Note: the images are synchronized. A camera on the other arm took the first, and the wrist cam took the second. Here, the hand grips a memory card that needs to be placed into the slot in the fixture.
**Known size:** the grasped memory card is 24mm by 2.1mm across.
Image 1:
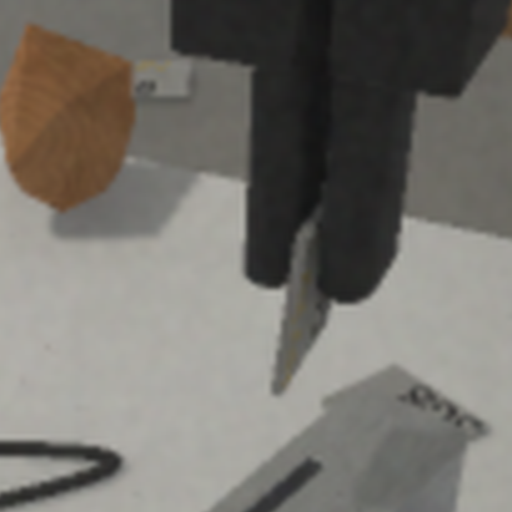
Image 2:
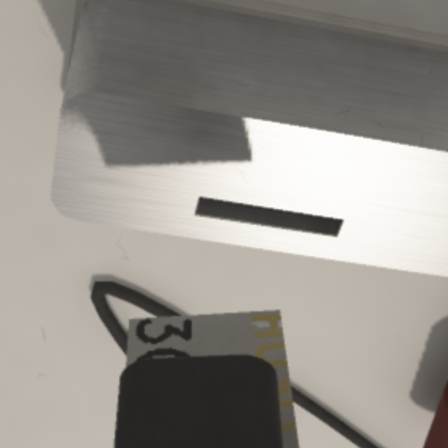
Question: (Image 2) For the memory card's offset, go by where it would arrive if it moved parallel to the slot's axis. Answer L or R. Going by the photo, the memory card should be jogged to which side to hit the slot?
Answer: R

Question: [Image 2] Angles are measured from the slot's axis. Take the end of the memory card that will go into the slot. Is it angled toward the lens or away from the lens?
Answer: Away from the lens

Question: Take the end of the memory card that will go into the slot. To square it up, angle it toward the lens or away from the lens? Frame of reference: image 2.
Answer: Toward the lens

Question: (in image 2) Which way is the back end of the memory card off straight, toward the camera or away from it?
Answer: Toward the camera, by 5°.

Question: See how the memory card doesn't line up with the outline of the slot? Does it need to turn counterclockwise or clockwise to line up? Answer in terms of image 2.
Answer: clockwise

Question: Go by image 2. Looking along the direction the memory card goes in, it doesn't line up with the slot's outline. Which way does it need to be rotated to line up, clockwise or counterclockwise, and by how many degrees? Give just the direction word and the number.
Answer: clockwise 15

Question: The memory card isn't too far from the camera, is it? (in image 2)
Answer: Yes, it is.

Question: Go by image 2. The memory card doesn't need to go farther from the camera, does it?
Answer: No, it doesn't.
